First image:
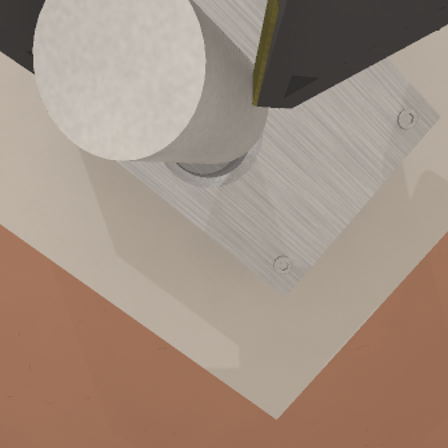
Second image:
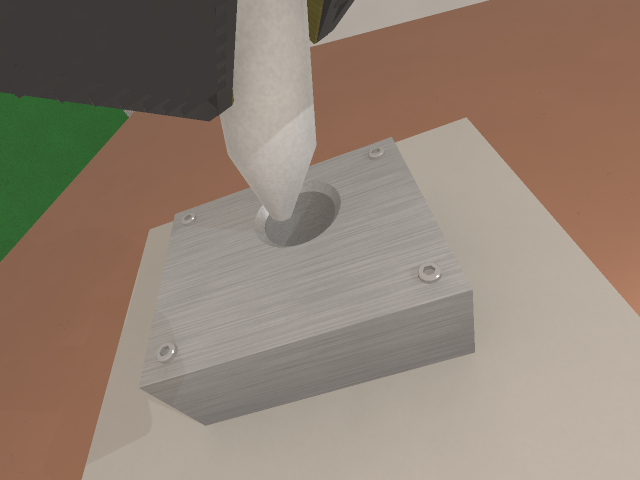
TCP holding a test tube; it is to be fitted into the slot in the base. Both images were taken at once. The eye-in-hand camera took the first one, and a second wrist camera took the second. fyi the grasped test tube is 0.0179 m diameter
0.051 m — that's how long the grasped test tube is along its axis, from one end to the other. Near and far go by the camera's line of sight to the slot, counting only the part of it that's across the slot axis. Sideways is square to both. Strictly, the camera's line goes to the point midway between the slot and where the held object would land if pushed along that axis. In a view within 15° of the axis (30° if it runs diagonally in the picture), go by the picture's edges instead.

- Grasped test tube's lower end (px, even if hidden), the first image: (236, 116)
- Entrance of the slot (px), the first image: (208, 130)
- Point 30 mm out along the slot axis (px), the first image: (220, 122)
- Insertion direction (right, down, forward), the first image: [-0.13, -0.31, 0.94]
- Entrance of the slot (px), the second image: (296, 211)
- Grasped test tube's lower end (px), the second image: (281, 215)
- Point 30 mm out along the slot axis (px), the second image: (240, 100)
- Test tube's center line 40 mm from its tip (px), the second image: (253, 7)
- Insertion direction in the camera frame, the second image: [0.31, 0.64, 0.70]
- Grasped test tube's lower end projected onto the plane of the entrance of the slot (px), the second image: (289, 229)
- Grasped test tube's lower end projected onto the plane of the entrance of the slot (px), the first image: (234, 117)
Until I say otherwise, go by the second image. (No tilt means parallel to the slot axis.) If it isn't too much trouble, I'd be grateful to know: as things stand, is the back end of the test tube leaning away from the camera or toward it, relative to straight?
Away
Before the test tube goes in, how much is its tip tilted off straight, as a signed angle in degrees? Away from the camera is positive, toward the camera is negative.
-8°
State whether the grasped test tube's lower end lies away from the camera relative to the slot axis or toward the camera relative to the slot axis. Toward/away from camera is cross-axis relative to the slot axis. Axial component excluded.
Toward
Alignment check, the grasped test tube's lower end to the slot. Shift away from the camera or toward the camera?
Away
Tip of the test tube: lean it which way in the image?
Right
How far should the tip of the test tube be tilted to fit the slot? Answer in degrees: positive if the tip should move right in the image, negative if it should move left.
+18°
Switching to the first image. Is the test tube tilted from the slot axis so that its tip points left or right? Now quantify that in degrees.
Right, 19 deg
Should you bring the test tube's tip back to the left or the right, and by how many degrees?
The left, 19°
